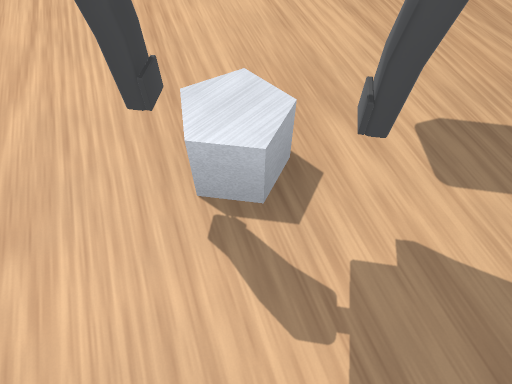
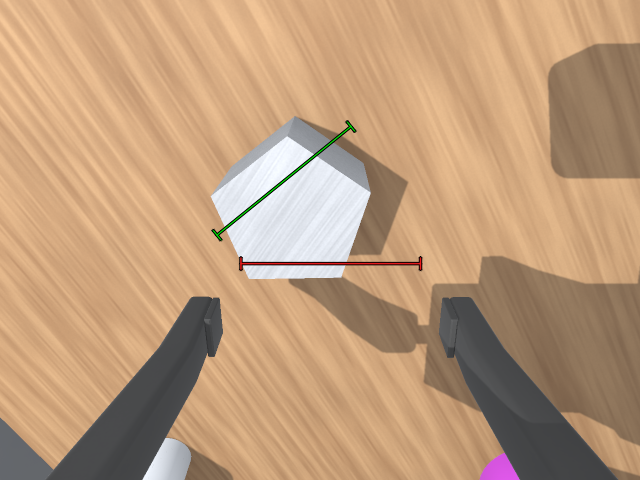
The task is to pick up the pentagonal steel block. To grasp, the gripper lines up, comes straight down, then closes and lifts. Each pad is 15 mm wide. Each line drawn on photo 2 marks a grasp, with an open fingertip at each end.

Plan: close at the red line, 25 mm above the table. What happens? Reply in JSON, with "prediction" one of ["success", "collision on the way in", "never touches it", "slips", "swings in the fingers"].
{"prediction": "slips"}
